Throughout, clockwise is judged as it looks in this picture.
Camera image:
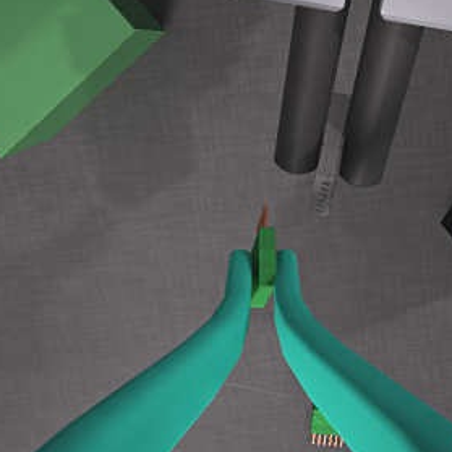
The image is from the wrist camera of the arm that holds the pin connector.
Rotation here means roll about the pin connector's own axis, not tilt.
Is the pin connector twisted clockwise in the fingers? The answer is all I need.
Yes
